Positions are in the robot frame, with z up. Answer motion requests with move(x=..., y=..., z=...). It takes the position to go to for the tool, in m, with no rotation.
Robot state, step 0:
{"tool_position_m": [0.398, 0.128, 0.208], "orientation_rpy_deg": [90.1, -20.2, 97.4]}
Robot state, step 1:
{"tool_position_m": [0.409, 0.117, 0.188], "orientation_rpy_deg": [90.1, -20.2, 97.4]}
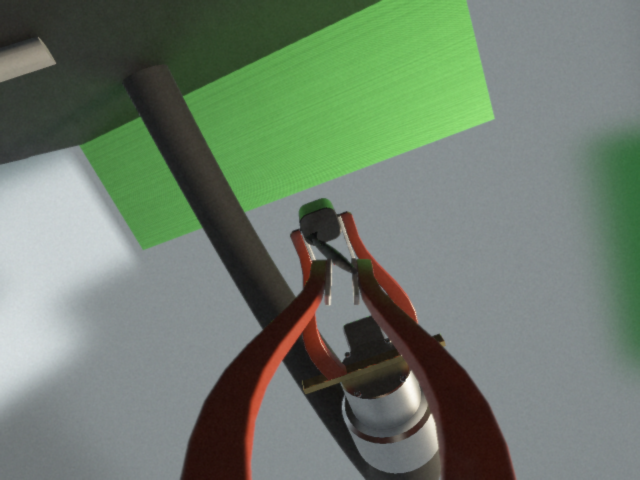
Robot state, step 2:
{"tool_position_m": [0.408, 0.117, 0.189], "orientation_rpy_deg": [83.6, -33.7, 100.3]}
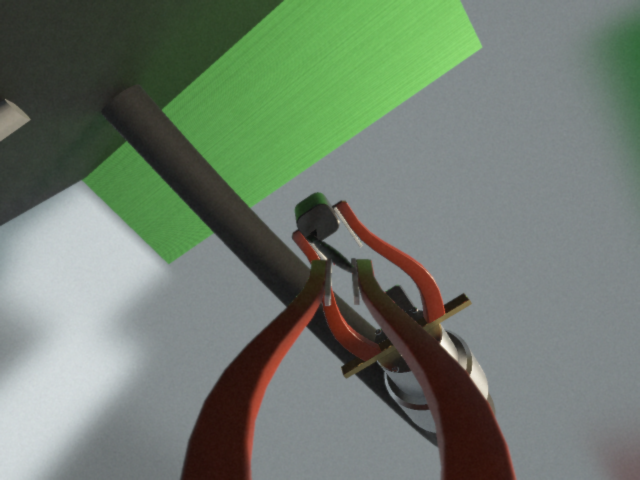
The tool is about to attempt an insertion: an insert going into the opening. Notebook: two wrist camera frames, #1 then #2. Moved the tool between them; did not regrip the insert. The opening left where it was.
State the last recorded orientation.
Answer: [83.6, -33.7, 100.3]
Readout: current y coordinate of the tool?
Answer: 0.117
